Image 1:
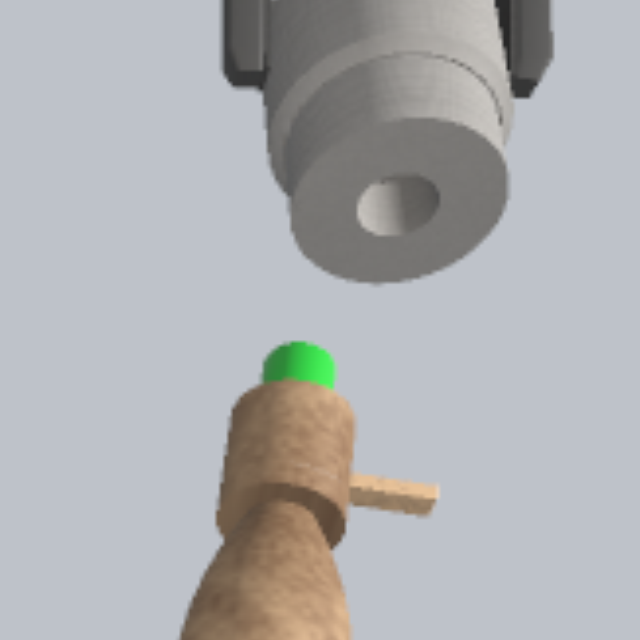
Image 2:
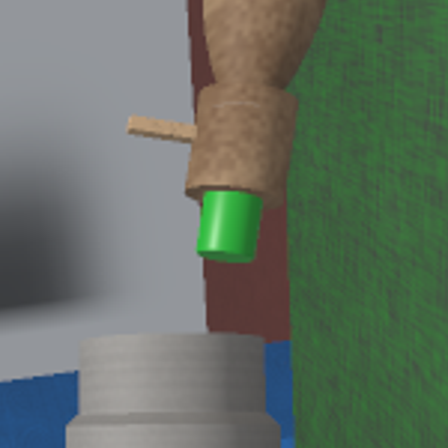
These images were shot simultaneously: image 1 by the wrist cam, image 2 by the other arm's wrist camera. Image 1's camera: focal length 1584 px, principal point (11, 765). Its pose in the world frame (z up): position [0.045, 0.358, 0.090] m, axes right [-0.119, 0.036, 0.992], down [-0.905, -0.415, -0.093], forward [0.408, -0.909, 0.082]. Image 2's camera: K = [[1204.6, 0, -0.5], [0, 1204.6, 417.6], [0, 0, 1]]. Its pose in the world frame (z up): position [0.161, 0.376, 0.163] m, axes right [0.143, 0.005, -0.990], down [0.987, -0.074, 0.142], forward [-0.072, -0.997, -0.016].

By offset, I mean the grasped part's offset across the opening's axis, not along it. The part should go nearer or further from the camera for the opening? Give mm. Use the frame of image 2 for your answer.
Nearer, 11.2 mm.

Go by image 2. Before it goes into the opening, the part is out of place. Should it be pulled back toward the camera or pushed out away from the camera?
Pulled back

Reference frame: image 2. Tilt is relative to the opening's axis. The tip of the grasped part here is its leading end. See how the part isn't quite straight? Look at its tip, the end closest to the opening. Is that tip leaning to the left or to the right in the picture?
Left

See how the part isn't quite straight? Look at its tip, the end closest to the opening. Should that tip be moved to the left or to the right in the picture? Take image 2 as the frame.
Right

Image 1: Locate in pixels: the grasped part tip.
(299, 366)

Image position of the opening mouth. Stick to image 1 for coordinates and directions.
(398, 205)

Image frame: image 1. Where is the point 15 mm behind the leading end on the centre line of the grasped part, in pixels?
(284, 492)

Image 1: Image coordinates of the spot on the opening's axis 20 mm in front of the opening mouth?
(420, 375)

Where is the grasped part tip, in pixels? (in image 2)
(224, 256)

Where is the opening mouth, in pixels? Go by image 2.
(170, 341)

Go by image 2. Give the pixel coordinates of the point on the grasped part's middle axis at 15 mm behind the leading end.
(244, 128)

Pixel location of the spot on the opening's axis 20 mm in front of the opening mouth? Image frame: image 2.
(169, 154)

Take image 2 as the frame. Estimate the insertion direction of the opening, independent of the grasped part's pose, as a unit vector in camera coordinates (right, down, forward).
[0.01, 1.00, -0.02]

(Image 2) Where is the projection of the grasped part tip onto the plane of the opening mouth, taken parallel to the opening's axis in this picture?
(225, 348)

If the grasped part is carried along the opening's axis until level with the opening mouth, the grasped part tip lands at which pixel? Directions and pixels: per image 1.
(292, 282)
